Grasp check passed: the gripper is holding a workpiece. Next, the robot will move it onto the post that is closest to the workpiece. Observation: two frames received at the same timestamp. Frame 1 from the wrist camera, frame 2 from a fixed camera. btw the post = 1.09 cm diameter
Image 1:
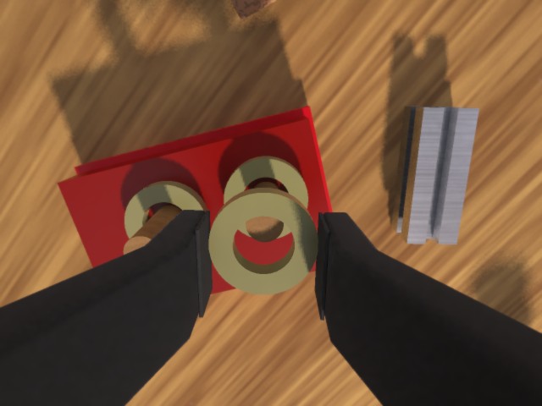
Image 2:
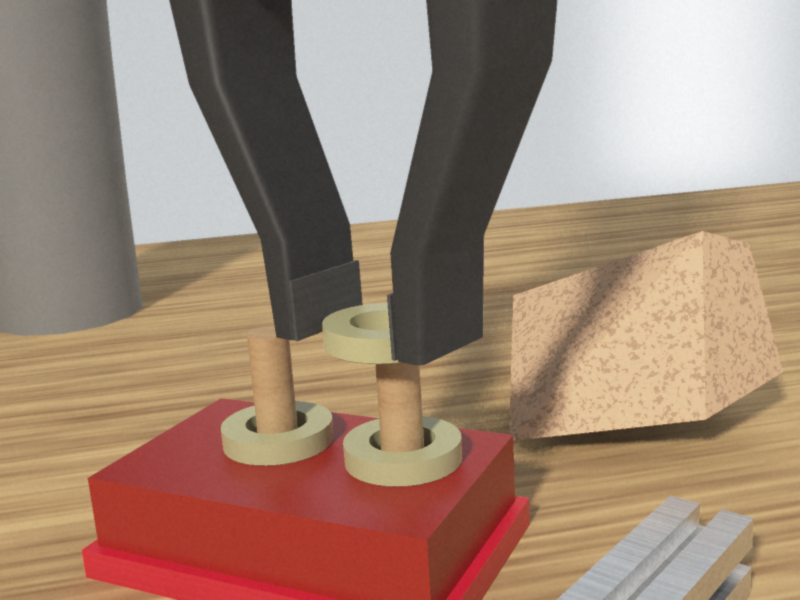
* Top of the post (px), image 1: [264, 224]
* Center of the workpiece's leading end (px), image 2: [385, 343]
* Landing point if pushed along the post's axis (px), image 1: [263, 236]
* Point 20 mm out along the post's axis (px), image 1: [263, 253]
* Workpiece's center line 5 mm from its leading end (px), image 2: [384, 324]
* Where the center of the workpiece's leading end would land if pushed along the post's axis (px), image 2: [385, 347]
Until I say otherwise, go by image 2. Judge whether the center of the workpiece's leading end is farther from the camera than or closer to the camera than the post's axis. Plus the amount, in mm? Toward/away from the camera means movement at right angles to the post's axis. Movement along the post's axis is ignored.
Closer, 3 mm
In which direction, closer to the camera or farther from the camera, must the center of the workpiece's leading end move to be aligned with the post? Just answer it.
Farther
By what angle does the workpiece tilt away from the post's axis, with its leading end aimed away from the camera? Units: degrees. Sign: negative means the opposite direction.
0
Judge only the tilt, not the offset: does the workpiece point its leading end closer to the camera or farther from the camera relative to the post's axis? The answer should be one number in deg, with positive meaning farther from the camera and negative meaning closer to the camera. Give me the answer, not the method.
0
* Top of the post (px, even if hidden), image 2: [396, 343]
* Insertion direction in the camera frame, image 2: [0.06, 0.96, 0.26]
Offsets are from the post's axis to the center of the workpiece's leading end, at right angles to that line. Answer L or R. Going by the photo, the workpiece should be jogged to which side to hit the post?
R
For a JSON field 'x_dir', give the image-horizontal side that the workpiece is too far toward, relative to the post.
left
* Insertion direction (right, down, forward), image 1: [0.01, -0.27, 0.96]
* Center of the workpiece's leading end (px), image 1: [263, 237]
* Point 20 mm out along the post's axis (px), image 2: [391, 263]
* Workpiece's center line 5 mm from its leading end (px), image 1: [263, 244]
